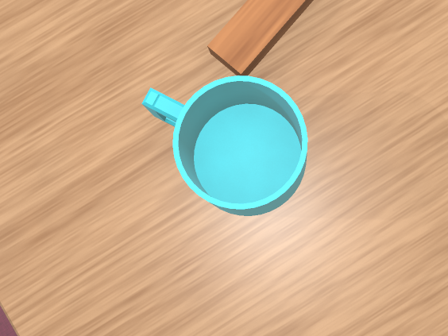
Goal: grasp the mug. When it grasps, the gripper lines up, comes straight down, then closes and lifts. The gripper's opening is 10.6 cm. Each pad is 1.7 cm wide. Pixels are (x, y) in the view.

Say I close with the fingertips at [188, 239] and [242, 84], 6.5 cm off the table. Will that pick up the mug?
No
